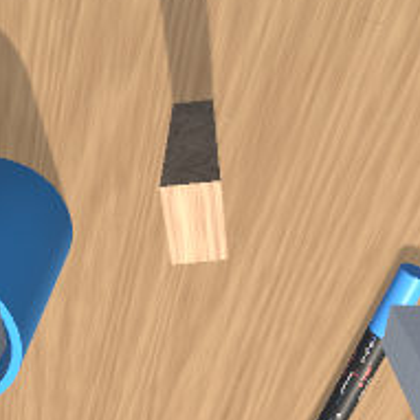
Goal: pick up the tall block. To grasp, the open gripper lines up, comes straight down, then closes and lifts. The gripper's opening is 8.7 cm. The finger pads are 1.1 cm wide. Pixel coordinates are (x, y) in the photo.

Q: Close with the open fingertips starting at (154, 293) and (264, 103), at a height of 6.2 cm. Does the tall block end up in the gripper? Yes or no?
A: No
